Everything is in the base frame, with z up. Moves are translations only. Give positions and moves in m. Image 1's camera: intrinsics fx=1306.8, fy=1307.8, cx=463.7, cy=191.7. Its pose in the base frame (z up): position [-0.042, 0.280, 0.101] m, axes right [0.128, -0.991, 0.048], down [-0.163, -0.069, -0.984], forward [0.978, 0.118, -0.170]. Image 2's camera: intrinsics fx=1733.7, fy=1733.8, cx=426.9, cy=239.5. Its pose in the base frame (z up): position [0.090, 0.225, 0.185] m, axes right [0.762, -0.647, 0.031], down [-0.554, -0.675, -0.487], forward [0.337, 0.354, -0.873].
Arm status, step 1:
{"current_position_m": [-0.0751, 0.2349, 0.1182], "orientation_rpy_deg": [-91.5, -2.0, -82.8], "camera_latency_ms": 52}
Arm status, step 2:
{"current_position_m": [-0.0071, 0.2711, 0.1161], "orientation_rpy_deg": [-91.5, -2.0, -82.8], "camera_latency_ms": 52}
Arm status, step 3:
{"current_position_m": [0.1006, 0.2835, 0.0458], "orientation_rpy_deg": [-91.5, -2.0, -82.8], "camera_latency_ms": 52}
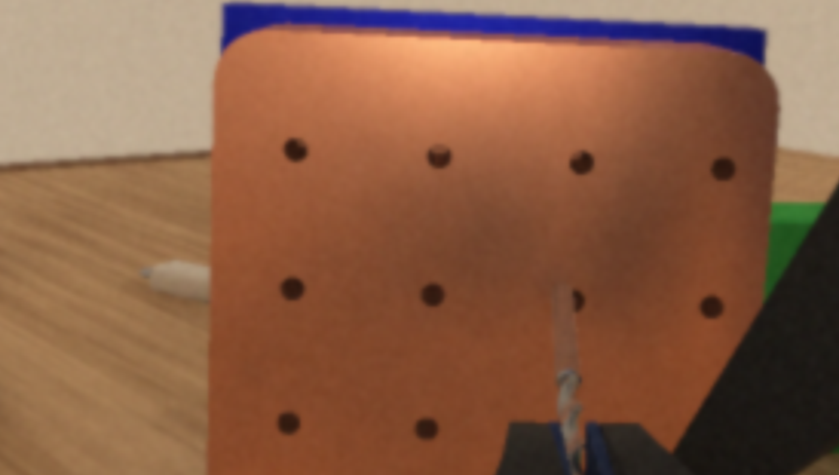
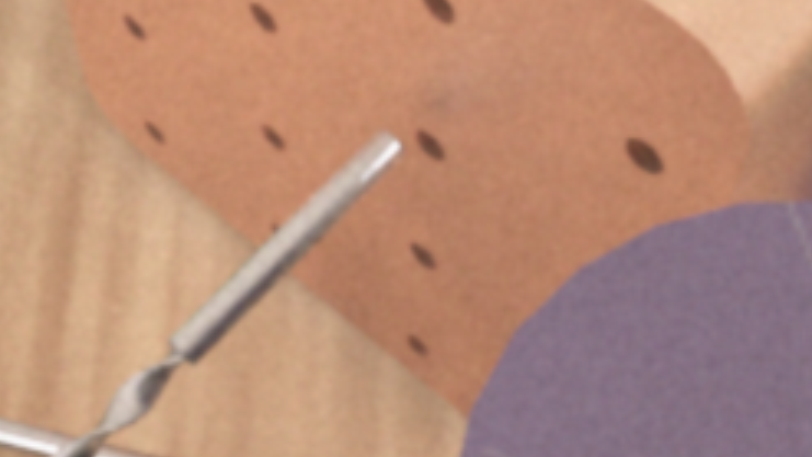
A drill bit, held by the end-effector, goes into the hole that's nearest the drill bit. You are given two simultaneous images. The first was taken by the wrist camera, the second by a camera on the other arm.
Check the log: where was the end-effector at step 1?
[-0.0751, 0.2349, 0.1182]
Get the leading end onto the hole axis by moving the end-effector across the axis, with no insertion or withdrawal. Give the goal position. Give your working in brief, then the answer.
Now at [0.1006, 0.2835, 0.0458]
Move by [0.0003, -0.0020, -0.0019]
x: 0.1006 + 0.0003 = 0.1009
y: 0.2835 - 0.0020 = 0.2815
z: 0.0458 - 0.0019 = 0.0439
Answer: [0.1009, 0.2815, 0.0439]
